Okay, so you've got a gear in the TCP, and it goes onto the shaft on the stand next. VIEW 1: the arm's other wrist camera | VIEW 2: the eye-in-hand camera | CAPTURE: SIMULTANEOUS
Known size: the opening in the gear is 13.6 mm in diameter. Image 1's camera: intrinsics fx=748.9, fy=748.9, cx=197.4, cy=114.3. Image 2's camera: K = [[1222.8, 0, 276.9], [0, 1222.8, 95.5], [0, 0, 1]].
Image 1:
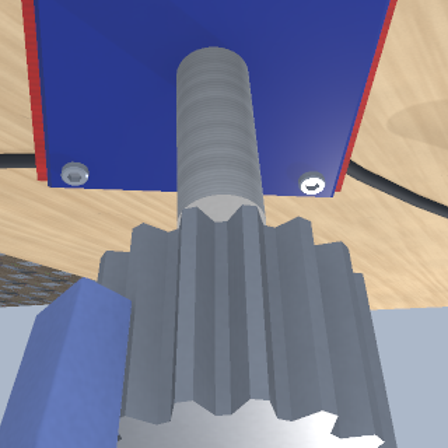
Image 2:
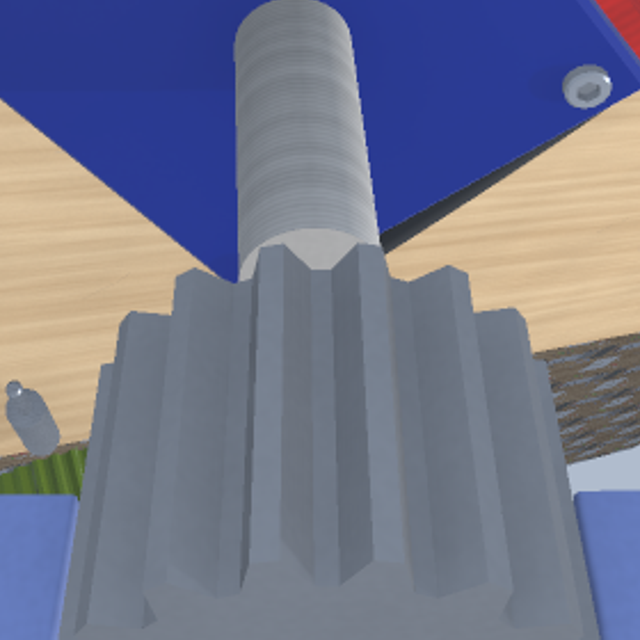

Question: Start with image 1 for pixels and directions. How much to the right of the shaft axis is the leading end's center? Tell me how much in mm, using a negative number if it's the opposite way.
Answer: 0

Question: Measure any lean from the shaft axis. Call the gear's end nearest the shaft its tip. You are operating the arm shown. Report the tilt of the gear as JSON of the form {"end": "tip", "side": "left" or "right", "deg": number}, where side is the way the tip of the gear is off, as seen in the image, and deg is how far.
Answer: {"end": "tip", "side": "right", "deg": 2.0}

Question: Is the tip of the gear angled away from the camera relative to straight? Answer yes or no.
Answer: yes

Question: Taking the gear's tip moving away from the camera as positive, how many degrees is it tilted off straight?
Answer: 2.2°

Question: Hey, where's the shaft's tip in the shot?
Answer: (221,224)

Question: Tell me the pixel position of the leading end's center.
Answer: (227,299)

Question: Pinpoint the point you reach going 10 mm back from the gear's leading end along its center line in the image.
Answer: (228,371)

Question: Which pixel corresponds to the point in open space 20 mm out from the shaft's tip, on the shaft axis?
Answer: (229,357)

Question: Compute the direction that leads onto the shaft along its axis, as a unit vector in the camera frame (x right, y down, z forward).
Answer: [-0.02, -0.66, 0.75]

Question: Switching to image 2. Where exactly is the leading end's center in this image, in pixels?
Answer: (322,397)

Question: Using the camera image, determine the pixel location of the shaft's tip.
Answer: (311,279)

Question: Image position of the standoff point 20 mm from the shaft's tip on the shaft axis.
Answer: (328,489)

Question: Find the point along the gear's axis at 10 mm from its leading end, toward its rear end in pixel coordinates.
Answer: (324,514)

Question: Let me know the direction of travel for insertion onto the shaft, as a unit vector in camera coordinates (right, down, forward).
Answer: [-0.04, -0.63, 0.77]

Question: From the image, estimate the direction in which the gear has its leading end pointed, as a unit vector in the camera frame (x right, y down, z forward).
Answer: [0.01, -0.63, 0.77]

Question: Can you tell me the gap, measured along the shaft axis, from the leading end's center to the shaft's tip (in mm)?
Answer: 12

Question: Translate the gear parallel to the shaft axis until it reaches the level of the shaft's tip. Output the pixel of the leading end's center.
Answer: (313,278)

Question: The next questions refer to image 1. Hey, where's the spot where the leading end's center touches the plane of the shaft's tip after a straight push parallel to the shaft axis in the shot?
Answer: (222,225)

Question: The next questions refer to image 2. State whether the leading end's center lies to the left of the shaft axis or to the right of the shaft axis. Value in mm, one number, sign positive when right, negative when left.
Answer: 0
